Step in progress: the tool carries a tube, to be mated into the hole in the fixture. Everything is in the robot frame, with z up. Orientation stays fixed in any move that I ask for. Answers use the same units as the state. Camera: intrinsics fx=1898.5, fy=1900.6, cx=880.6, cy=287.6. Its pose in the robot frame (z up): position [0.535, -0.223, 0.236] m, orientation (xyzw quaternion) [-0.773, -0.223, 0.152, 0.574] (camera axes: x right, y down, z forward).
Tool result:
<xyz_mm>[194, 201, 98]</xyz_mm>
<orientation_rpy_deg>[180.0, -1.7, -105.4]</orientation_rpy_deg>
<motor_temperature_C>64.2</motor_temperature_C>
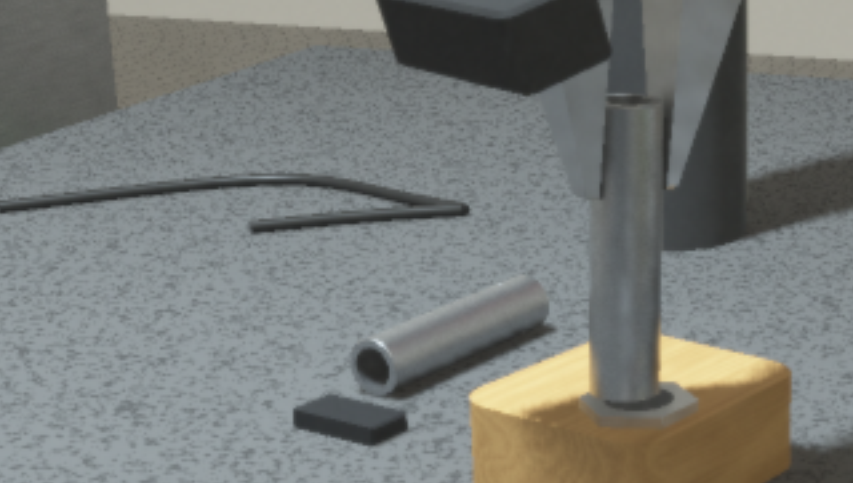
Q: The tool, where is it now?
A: [194, 201, 98]
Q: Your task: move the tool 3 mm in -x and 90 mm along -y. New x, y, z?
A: [191, 111, 98]
